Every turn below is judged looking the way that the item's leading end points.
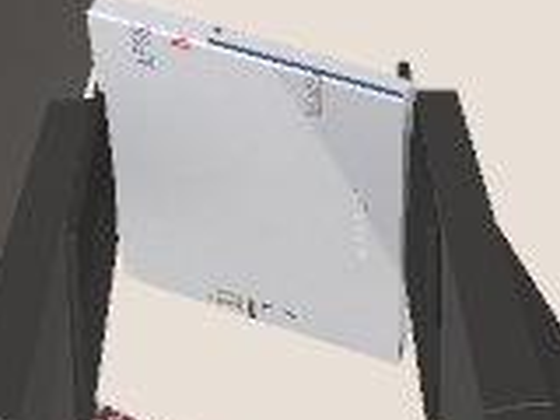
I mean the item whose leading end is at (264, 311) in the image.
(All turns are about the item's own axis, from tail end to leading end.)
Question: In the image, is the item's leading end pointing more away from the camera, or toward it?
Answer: away
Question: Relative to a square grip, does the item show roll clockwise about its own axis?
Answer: yes
